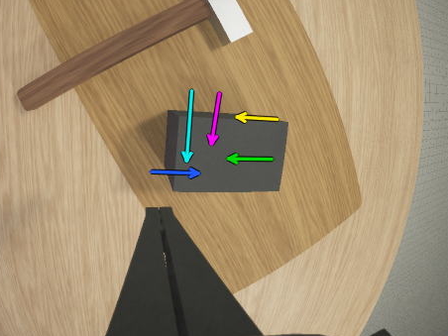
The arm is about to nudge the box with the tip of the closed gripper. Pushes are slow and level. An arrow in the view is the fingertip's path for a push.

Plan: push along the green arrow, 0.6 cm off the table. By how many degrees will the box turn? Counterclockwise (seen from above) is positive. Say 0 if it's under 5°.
-11
